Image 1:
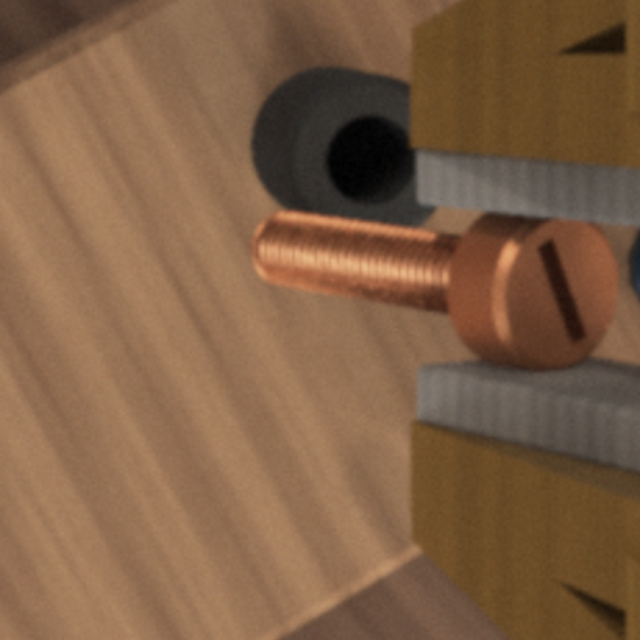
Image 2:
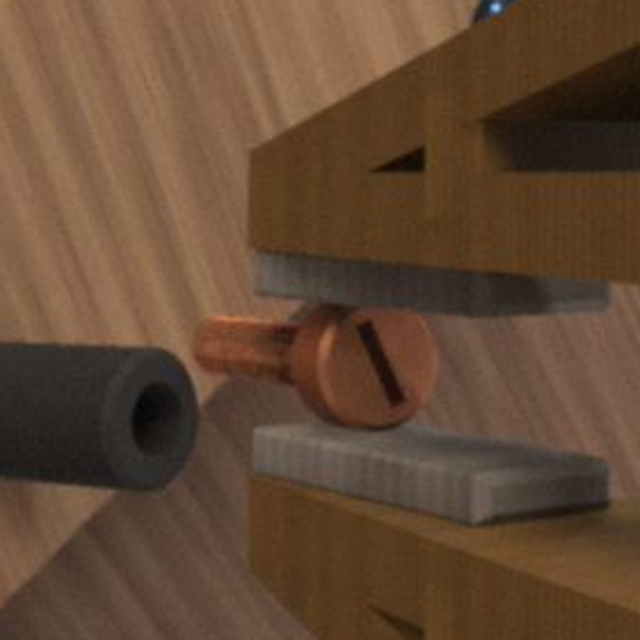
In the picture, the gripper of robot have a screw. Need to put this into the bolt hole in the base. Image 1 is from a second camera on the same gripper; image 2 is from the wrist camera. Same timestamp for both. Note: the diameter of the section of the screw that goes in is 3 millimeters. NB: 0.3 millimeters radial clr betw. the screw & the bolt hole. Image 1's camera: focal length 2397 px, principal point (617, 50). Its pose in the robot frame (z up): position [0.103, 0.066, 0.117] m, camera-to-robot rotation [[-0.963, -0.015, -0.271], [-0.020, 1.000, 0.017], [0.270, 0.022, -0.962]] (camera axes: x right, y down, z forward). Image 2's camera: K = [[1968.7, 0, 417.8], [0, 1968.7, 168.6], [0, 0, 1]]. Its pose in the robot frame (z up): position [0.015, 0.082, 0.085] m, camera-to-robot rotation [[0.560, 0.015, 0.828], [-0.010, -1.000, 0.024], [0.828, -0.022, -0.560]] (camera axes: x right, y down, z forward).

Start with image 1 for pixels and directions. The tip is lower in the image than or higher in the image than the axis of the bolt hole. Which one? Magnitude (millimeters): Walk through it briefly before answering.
Tip at (281, 247), bolt hole at (370, 160)
Gap along the axis ≈ 0.8 mm
Pushed straight in, it lands at (278, 245)
Its miss has a component of 82.6 px down in the image
Scale that way ≈ 24.92 px/mm
Offset = 82.6 / 24.92 = 3.3 mm
So: lower, 3.3 mm
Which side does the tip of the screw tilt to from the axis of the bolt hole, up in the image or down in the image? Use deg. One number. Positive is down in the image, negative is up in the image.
-1
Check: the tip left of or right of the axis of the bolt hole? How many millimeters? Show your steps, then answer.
Tip at (281, 247), bolt hole at (370, 160)
Gap along the axis ≈ 0.8 mm
Pushed straight in, it lands at (278, 245)
Its miss has a component of 92.6 px left
Scale that way ≈ 24.87 px/mm
Offset = 92.6 / 24.87 = 3.7 mm
So: left, 3.7 mm
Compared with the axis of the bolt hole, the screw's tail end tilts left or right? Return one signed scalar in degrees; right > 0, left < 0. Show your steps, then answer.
Tip at (281, 247)
10 mm back along its center line: (436, 271)
If it were straight, that would be at (319, 275)
The difference has a component of 122.6 px right
At about 27.5 px/mm, that's 122.6 / 27.5 = 4.5 mm
Its tail end leans asin(4.5 / 10) = 27° that way, so its tip points left
So: +27
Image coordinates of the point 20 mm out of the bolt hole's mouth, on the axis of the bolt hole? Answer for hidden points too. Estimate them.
(477, 201)
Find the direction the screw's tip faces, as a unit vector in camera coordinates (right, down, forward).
[-0.67, -0.03, 0.74]
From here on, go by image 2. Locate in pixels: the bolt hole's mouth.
(157, 419)
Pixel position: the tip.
(217, 344)
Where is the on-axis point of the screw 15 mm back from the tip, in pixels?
(359, 361)
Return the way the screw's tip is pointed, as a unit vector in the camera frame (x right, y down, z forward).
[-0.49, 0.03, 0.87]
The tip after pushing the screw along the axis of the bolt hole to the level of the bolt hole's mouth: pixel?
(206, 344)
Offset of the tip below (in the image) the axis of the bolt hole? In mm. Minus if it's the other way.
-3.8
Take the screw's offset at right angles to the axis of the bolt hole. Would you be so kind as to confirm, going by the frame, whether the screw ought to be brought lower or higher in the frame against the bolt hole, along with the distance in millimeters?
Lower, 3.8 mm
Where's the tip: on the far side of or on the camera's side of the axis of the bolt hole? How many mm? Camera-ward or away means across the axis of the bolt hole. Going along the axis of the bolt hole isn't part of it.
far side, 3.3 mm
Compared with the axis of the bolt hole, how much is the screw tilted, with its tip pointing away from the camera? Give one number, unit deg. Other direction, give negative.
+26
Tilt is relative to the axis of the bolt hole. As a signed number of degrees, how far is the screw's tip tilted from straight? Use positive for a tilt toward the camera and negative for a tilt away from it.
-26°
